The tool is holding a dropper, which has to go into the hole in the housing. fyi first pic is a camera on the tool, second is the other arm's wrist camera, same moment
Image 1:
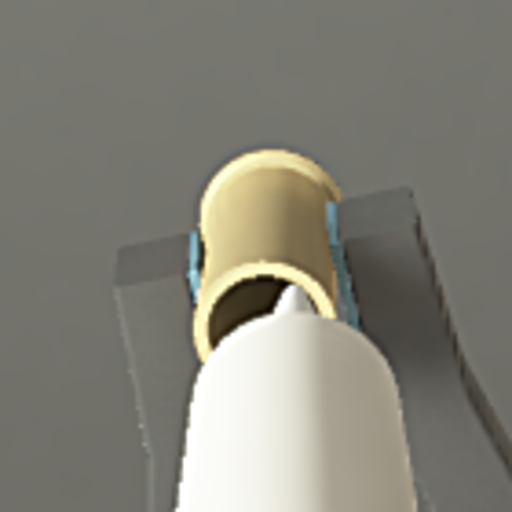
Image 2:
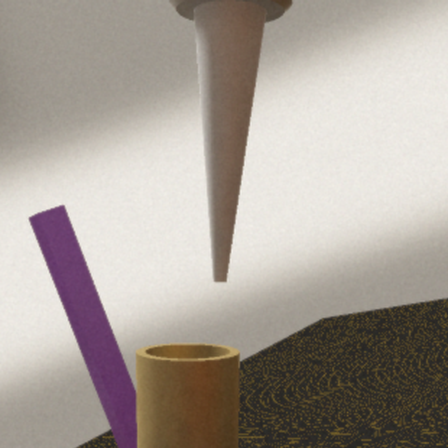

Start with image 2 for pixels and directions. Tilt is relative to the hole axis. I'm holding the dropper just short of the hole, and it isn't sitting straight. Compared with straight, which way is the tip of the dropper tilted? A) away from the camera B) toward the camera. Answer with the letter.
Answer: B

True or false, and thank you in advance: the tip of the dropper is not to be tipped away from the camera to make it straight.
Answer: False

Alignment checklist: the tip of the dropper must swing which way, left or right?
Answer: right

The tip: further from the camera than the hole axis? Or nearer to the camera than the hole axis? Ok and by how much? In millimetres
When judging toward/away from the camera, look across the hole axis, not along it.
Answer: 6.1 mm further

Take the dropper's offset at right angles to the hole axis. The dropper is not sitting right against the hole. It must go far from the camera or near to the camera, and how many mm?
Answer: Near to the camera, by 6.1 mm.

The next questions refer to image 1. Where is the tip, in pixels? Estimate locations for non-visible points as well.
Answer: [295, 295]

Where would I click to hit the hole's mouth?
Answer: [265, 330]

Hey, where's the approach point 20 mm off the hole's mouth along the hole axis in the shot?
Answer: [259, 401]

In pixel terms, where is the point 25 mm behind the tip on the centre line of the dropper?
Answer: [296, 368]

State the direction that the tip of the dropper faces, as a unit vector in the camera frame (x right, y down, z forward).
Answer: [0.00, -0.35, 0.94]

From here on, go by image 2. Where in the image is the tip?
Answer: [219, 282]

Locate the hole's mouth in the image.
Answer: [187, 351]

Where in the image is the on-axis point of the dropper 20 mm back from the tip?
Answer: [225, 137]

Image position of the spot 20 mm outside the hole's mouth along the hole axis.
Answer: [187, 204]

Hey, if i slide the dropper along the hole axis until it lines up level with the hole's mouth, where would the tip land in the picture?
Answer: [219, 344]

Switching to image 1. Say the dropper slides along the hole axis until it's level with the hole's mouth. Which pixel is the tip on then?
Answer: [296, 266]

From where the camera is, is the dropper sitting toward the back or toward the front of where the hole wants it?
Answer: front

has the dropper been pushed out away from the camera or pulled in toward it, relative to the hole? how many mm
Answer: pulled in toward the camera, 7.1 mm
